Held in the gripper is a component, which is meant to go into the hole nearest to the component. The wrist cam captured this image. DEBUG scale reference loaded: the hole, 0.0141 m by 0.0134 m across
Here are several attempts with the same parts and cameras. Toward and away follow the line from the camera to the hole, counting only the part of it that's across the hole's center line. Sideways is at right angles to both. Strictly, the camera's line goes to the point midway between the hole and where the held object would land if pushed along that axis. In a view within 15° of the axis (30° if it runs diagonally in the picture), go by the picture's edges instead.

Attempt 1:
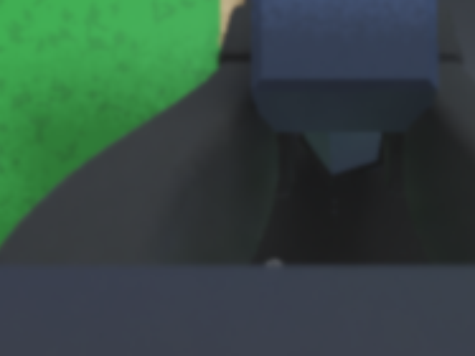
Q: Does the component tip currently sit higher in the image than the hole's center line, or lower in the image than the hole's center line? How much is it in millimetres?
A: Lower, 0.1 mm

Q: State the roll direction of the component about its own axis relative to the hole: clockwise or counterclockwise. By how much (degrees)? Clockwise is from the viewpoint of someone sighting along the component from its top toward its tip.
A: 0°

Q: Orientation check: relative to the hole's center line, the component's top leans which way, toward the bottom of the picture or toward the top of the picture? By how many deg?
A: 0°

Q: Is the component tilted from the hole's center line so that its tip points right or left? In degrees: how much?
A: 0°
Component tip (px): (344, 136)
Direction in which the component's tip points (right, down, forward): [0.00, 0.20, 0.98]

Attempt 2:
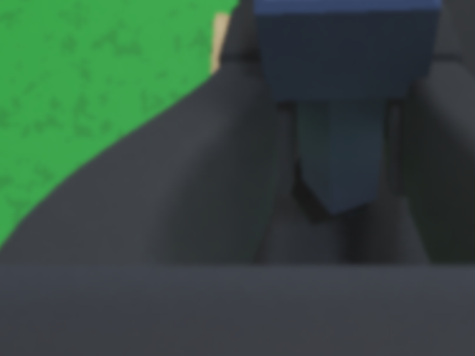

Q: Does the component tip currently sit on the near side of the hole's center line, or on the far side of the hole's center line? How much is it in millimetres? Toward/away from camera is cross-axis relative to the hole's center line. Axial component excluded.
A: Far side, 0.1 mm

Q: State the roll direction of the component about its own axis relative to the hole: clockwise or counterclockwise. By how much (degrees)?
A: Counterclockwise, 3°

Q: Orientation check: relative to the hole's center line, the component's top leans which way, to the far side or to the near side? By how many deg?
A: Near side, 5°

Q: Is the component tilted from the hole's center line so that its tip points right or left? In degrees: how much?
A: Right, 1°
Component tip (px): (343, 177)
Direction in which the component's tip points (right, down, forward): [0.00, 0.36, 0.93]

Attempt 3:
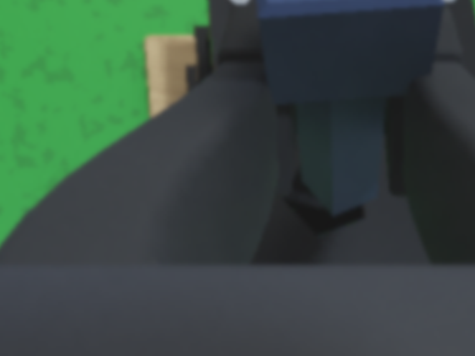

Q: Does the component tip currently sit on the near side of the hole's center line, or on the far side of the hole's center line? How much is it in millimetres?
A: Near side, 1.4 mm

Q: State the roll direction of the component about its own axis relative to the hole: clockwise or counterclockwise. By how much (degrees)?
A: Clockwise, 2°

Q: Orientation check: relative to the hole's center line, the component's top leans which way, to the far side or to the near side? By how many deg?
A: Near side, 10°

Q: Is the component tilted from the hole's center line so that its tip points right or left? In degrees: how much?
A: Right, 8°
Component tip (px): (342, 177)
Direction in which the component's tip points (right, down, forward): [0.00, 0.36, 0.93]
